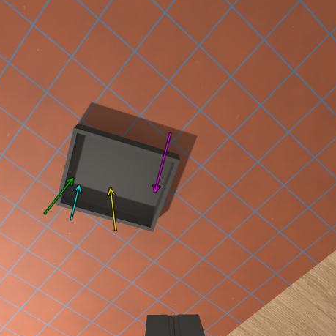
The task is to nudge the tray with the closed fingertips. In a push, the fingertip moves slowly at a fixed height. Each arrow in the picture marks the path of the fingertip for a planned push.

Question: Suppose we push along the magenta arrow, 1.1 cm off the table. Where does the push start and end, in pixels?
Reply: From (170, 133) to (155, 191)

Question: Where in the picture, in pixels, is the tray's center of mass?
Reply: (117, 178)

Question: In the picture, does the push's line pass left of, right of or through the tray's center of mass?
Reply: Right of it

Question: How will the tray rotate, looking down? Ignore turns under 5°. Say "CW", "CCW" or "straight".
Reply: CW
